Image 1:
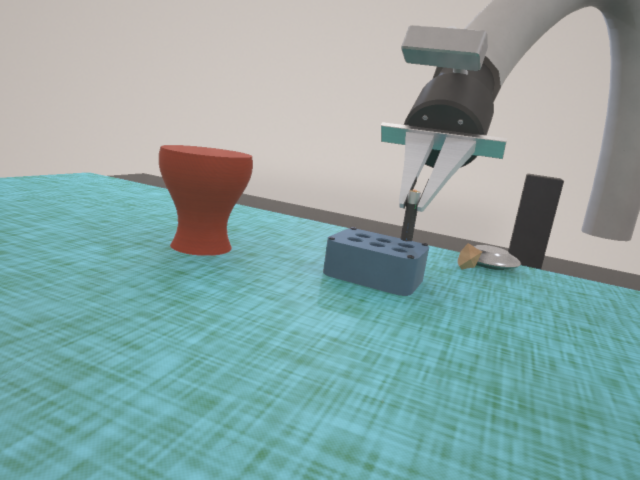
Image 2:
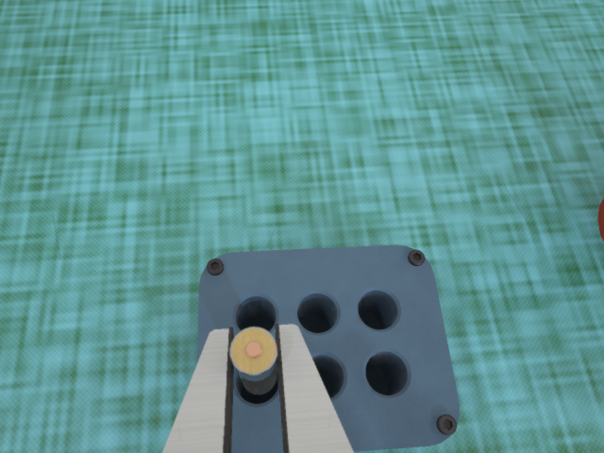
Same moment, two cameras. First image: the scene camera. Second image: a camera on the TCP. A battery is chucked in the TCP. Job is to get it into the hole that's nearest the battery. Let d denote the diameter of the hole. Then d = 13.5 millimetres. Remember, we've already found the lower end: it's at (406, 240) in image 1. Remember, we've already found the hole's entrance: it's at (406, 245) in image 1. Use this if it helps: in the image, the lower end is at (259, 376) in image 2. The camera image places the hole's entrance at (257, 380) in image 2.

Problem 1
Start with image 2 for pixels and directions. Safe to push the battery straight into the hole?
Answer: Yes. It's lined up and straight, so slide it straight in.
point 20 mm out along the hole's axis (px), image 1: (410, 223)
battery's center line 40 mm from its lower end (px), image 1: (414, 195)
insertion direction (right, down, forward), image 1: [-0.13, 0.96, 0.25]
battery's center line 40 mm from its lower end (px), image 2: (254, 353)
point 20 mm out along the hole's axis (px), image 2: (255, 371)
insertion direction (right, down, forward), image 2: [-0.04, 0.43, 0.90]
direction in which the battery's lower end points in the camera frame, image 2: [-0.04, 0.43, 0.90]
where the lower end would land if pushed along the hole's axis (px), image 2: (259, 378)
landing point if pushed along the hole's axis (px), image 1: (405, 245)

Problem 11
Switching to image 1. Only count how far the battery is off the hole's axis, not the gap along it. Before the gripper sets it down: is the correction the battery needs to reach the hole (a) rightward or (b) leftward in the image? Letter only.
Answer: a

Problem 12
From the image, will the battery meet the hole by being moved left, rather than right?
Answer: No
